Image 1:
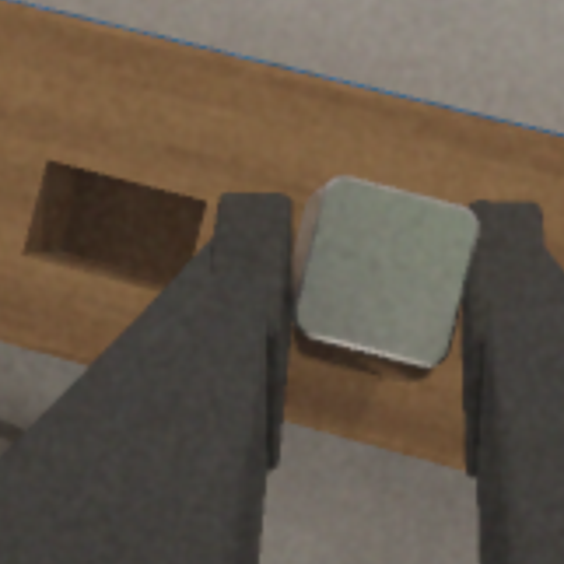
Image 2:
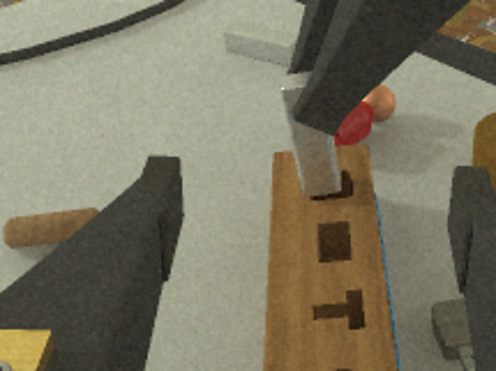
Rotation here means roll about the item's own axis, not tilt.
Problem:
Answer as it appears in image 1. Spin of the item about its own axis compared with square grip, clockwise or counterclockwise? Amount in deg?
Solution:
clockwise, 12 degrees

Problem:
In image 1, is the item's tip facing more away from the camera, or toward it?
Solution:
away

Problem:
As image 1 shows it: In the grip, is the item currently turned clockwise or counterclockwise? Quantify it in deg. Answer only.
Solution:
clockwise, 12 degrees

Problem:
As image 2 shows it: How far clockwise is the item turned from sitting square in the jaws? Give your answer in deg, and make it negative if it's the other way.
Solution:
12
